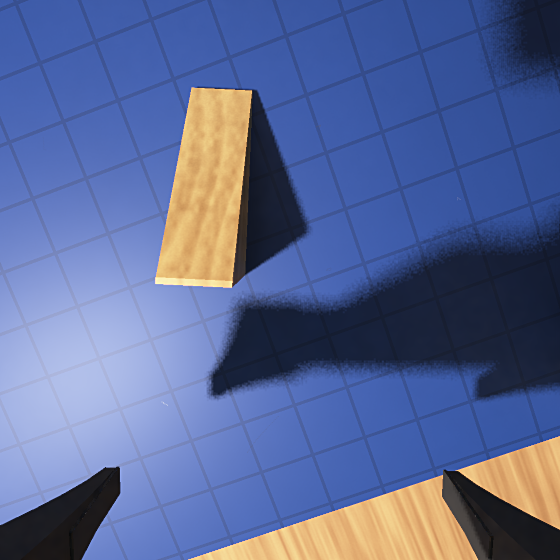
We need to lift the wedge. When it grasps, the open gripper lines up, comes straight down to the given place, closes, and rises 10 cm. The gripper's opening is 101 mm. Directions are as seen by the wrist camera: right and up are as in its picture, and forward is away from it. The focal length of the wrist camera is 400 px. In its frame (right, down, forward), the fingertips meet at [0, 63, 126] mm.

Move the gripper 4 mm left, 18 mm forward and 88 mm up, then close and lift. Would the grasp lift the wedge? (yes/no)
yes

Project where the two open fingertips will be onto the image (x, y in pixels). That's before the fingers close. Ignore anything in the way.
[128, 209] and [411, 211]
